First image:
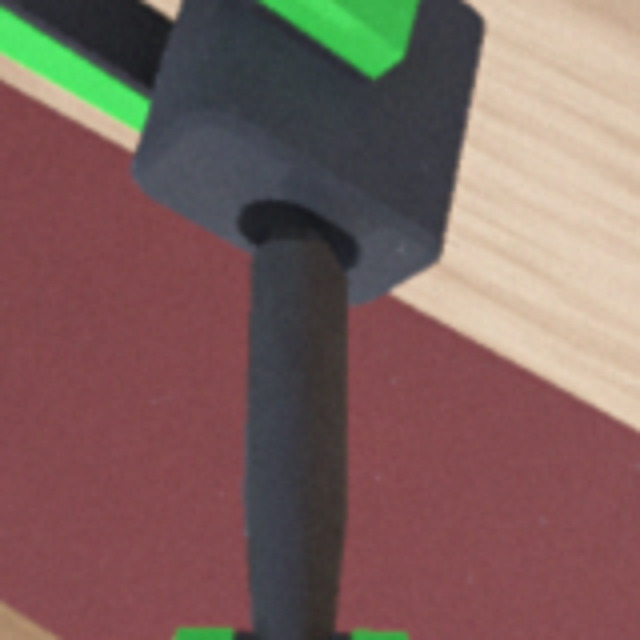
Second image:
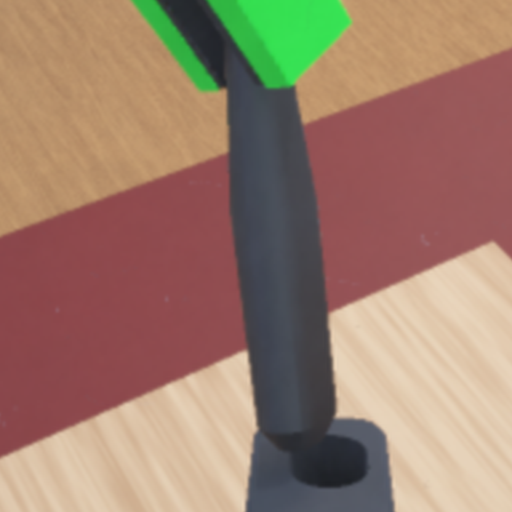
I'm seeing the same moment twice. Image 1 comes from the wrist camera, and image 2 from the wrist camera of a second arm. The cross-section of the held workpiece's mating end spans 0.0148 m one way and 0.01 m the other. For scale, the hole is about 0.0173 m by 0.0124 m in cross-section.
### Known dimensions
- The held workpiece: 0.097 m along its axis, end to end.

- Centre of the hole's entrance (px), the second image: [328, 460]
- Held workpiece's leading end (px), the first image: [300, 245]
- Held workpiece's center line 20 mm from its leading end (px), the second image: [286, 314]
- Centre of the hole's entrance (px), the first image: [299, 238]
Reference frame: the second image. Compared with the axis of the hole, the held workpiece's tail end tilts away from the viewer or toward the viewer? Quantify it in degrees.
8.8° away
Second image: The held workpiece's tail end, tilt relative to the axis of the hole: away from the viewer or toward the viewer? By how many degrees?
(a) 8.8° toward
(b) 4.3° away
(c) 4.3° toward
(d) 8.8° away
d
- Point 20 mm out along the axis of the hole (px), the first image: [266, 371]
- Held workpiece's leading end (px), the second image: [300, 441]
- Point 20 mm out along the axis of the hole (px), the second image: [329, 342]
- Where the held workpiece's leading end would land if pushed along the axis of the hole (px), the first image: [307, 218]
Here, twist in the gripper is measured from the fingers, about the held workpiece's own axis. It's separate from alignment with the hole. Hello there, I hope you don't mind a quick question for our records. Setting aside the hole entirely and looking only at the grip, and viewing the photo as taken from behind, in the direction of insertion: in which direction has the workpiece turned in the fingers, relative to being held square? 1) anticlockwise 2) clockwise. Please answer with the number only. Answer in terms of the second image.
1
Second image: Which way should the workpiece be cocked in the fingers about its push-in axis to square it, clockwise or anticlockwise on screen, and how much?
clockwise, 26.4°
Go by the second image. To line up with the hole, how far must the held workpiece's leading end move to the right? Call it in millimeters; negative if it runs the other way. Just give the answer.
4
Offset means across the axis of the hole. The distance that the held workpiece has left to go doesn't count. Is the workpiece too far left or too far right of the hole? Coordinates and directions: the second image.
left
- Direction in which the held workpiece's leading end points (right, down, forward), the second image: [0.10, 0.93, 0.35]
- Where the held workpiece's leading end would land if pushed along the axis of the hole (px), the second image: [300, 465]
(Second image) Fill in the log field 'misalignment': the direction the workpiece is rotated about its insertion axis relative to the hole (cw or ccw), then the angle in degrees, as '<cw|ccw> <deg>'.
cw 29.3
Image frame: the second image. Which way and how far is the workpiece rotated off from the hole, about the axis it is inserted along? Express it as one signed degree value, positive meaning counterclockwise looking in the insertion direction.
-29.3°
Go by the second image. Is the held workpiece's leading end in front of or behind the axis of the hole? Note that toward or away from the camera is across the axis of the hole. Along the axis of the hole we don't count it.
In front
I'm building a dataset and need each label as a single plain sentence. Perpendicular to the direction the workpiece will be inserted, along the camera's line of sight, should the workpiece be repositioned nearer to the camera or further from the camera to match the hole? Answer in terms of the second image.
It should be repositioned further from the camera.
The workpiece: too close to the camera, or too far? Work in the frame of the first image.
Too close
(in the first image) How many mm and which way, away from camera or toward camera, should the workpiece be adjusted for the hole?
5 mm away from the camera.
